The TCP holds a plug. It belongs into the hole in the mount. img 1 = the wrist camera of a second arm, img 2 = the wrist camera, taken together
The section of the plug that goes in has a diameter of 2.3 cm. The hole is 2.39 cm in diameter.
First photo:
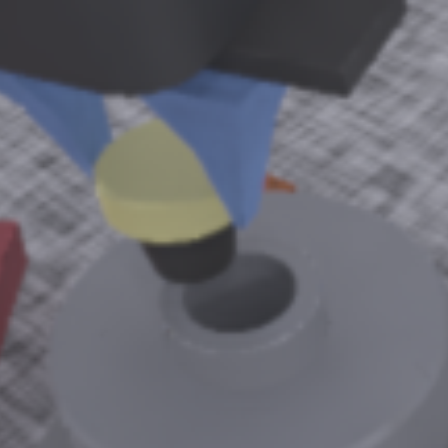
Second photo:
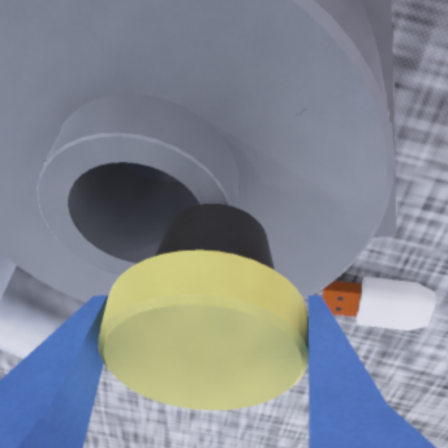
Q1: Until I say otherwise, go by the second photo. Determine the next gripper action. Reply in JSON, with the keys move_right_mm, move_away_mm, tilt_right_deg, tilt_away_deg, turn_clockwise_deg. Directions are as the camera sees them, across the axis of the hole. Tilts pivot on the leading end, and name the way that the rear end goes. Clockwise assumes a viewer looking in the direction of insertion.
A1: {"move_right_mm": -14.6, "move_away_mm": 0.0, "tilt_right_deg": -1, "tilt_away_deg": -2, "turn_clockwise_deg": 0}
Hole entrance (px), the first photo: (239, 291)
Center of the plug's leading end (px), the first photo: (193, 255)
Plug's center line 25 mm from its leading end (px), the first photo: (172, 161)
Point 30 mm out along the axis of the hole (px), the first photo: (214, 178)
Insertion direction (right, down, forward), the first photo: [0.09, 0.78, 0.61]
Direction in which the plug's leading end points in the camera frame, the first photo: [0.08, 0.81, 0.58]
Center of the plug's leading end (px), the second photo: (217, 240)
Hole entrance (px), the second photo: (137, 217)
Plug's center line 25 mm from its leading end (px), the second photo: (205, 357)
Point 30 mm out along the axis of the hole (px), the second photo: (100, 356)
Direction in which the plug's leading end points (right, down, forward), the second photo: [-0.01, -0.79, 0.61]
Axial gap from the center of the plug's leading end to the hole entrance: 1 mm
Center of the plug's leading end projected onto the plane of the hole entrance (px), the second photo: (218, 235)
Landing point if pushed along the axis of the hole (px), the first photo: (194, 260)
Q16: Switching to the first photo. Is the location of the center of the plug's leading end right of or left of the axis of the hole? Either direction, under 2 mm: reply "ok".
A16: Left
